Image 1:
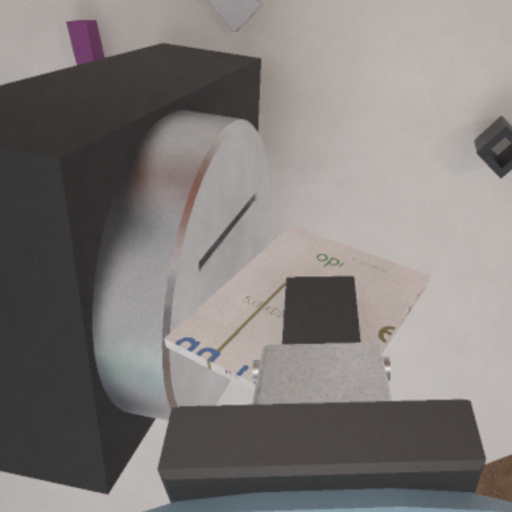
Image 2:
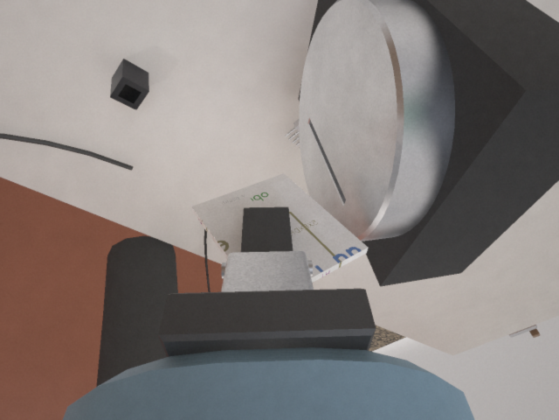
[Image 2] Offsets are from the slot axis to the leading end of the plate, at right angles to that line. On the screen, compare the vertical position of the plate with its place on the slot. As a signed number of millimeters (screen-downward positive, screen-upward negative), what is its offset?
+23 mm

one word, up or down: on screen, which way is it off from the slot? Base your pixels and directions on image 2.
down

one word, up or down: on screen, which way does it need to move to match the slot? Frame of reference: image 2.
up

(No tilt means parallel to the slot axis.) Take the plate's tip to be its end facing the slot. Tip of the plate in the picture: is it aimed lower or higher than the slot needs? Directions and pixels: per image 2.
higher

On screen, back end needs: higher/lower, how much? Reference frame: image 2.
Higher, 14°

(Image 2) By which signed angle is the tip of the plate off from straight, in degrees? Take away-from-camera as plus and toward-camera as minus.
+14°

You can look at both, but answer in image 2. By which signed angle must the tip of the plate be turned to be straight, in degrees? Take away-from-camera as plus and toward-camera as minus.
-14°

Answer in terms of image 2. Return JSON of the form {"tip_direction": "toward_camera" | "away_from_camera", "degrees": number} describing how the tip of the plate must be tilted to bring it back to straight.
{"tip_direction": "toward_camera", "degrees": 14}

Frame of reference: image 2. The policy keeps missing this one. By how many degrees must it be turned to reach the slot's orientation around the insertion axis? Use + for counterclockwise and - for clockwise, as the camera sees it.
-11°

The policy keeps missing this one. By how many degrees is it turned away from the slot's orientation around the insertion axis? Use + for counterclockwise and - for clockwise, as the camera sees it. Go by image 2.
11°

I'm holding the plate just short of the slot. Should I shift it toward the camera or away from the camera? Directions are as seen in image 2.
I should shift it away from the camera.

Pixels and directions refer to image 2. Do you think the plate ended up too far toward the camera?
Yes

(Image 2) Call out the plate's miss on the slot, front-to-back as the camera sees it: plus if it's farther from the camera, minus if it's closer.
-20 mm
